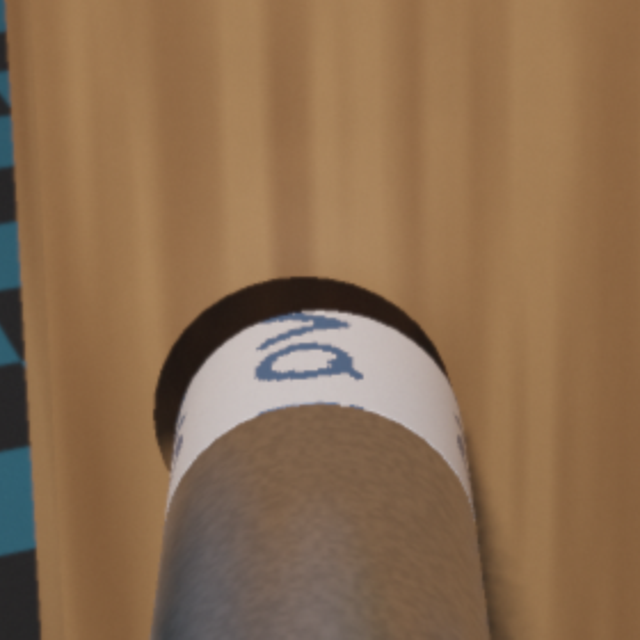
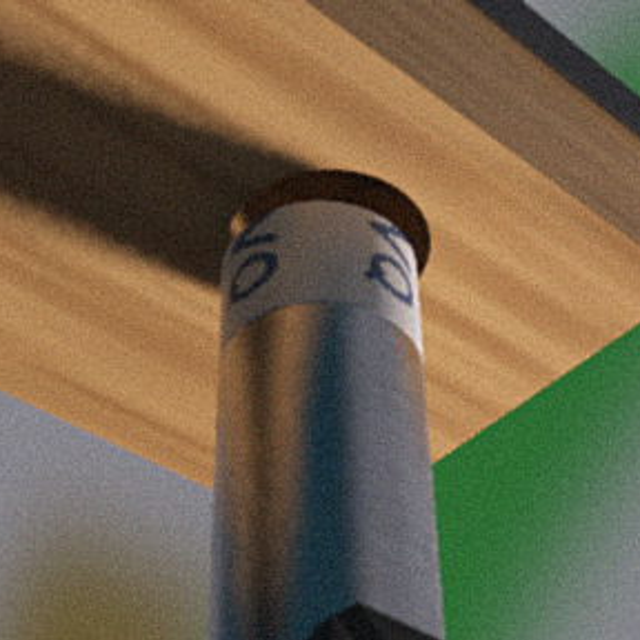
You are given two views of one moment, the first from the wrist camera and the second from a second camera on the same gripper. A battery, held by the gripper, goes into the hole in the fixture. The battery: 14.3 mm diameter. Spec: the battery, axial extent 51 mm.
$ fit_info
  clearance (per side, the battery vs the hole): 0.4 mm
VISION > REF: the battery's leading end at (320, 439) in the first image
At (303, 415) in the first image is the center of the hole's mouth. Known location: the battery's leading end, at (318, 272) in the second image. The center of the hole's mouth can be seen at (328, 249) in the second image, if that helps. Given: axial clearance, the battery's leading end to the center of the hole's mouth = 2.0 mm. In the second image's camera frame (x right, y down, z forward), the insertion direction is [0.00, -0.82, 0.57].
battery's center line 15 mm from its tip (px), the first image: (320, 605)
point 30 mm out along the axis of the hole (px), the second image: (337, 590)
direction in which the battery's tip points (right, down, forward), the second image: [0.00, -0.82, 0.57]
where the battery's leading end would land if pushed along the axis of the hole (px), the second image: (317, 253)
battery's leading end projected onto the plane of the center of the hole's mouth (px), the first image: (320, 421)
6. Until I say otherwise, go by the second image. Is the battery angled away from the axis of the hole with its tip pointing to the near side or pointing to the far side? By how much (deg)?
0.0°
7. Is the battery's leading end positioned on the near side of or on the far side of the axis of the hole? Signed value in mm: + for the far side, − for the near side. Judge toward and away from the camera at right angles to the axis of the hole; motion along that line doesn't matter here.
0
